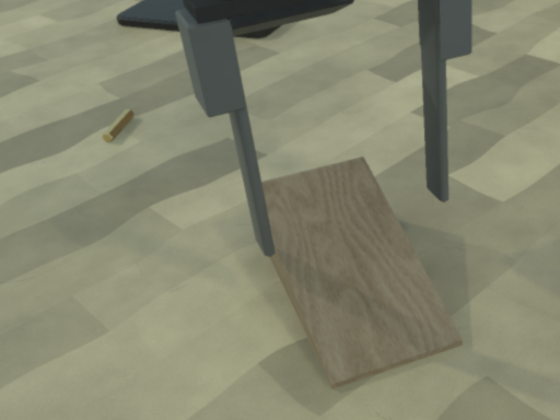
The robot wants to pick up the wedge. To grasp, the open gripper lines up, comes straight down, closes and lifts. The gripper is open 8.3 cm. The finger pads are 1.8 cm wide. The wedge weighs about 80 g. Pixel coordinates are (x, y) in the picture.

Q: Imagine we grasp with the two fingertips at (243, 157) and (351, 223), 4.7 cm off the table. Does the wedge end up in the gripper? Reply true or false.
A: false
